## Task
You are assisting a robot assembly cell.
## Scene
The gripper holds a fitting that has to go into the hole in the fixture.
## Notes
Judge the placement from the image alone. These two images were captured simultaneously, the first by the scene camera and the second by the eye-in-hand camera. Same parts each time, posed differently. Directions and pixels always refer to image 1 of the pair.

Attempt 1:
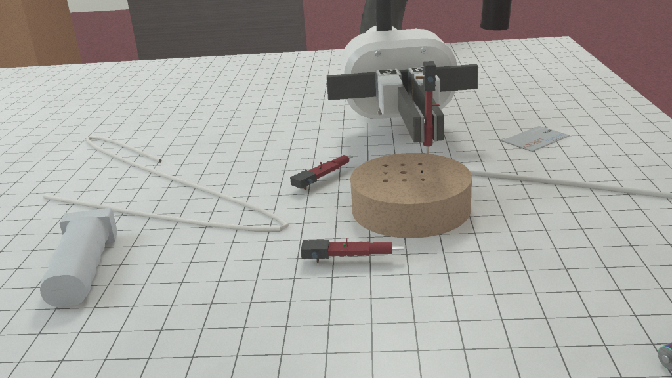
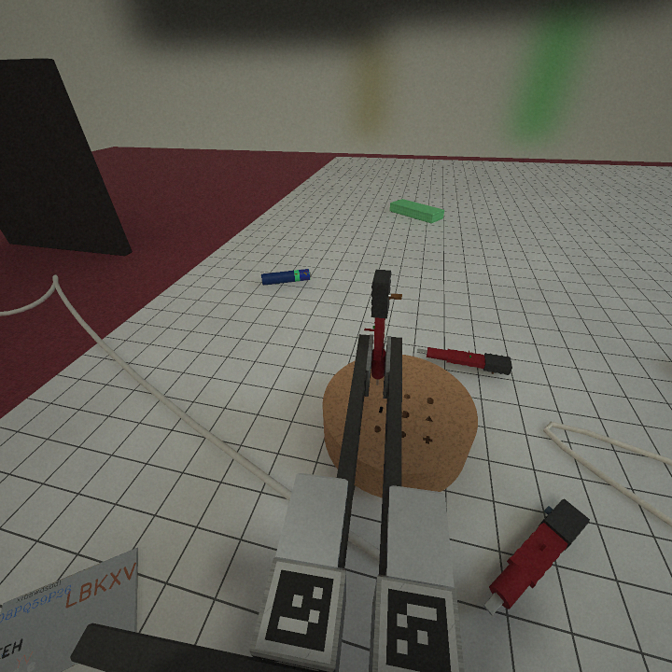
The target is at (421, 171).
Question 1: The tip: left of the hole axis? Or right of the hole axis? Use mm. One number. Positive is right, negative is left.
3.5

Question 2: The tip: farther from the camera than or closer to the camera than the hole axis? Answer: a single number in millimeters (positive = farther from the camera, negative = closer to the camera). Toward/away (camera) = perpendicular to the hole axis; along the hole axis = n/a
-3.8

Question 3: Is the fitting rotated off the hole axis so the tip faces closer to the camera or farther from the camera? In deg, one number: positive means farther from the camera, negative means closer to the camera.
-1

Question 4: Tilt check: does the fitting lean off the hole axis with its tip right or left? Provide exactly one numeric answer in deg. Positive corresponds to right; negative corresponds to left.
-2

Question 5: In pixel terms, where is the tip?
(427, 154)

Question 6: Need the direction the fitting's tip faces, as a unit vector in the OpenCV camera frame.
[0.03, 0.91, 0.42]

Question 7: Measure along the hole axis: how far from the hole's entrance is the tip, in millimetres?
13.7 mm

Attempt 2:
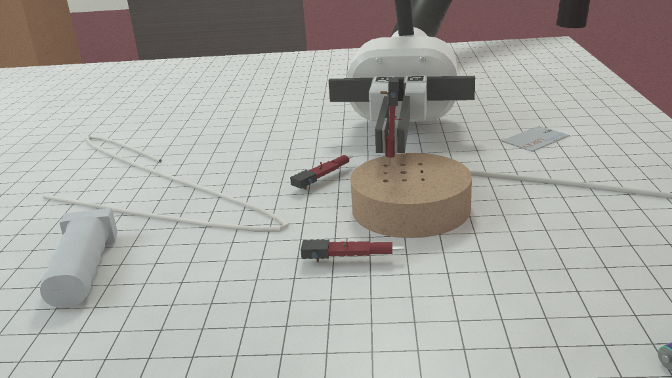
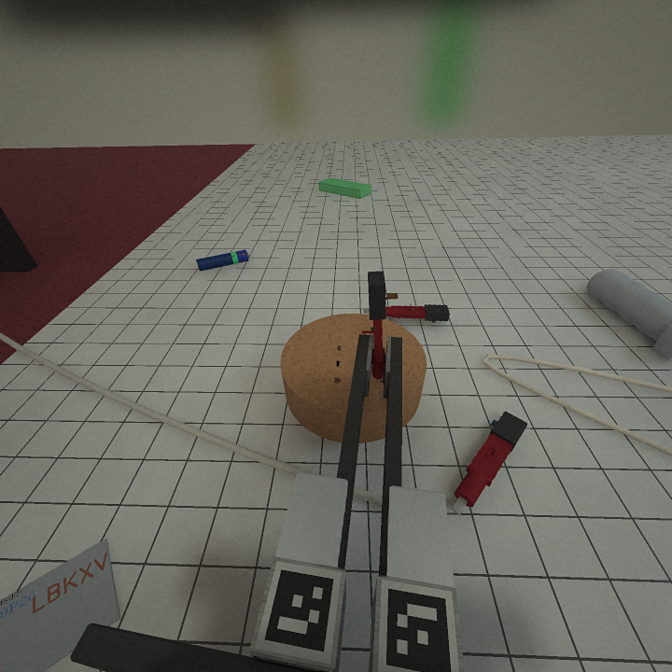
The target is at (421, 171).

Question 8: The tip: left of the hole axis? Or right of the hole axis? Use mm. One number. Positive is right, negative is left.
-20.5

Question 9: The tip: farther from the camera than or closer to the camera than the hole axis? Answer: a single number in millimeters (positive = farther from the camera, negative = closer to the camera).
11.9

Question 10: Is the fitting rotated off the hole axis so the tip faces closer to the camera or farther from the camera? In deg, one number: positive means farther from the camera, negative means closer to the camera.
-1

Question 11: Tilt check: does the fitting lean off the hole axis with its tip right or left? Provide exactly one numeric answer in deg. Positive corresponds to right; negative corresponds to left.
-4

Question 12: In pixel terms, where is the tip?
(389, 164)

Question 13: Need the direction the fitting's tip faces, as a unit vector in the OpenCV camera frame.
[-0.01, 0.91, 0.42]

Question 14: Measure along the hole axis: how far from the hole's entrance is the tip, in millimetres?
0.2 mm

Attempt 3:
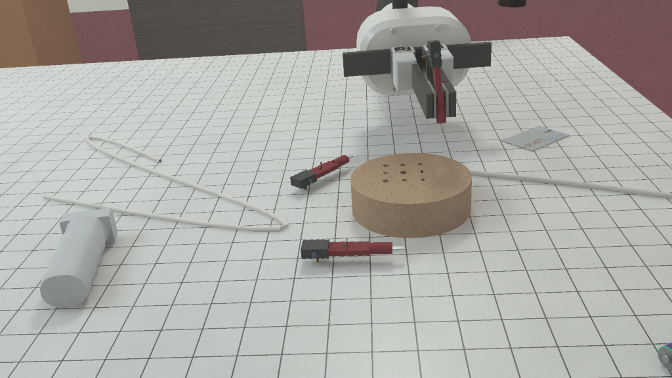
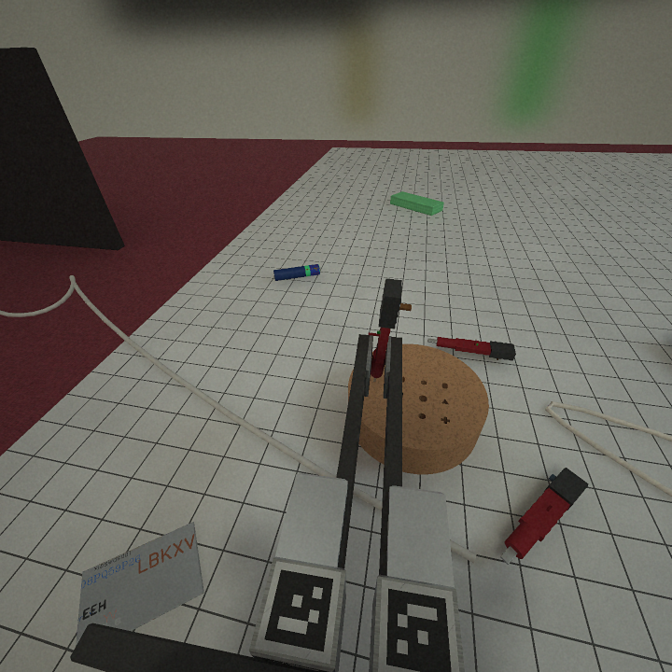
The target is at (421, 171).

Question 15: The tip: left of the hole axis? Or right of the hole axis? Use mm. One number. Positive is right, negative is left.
12.9

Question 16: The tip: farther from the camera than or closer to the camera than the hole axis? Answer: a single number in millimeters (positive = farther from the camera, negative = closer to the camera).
12.8

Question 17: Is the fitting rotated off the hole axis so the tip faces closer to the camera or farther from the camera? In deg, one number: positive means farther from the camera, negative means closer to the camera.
-7

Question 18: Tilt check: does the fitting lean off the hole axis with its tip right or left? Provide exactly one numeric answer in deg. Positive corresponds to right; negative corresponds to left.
6

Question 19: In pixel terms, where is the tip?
(442, 131)

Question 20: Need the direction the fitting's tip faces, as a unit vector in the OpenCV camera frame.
[0.14, 0.94, 0.30]

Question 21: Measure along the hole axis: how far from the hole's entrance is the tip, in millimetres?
21.8 mm
